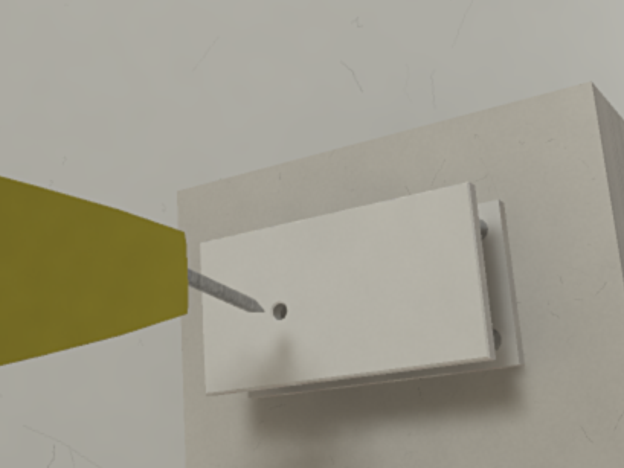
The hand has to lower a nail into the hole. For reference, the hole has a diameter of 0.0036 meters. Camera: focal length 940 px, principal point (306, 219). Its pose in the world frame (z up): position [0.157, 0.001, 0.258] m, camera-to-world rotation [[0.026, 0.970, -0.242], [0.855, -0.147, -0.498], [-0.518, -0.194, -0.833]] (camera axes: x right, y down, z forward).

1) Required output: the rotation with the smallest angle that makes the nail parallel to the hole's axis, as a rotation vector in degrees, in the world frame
[-1, 9, 0]
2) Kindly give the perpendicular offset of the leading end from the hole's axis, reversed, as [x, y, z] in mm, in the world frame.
[-1.3, -2.7, 0.0]
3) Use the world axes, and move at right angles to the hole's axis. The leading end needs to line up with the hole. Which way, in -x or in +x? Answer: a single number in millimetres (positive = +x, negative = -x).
-1
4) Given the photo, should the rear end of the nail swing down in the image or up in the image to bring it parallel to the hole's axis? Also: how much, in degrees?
Down, 8°
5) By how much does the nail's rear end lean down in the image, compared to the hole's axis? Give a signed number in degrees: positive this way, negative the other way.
-8
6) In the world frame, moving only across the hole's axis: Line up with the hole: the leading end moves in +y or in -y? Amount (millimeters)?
-y, 3 mm
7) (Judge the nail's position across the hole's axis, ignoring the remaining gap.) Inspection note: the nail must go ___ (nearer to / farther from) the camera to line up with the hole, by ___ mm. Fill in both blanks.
Farther from, 3 mm
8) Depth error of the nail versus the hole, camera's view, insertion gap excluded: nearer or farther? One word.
nearer
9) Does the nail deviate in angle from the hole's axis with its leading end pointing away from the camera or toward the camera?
Toward
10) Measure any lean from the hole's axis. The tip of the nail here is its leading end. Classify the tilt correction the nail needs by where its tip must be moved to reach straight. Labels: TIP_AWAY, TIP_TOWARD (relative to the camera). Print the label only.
TIP_AWAY
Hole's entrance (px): (279, 311)
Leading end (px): (264, 311)
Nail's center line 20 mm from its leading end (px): (201, 283)
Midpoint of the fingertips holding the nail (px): (152, 275)
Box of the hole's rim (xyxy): [271, 303, 286, 320]
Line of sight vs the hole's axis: 34°
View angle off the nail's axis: 39°
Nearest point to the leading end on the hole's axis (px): (252, 306)
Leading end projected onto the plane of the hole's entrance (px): (289, 316)
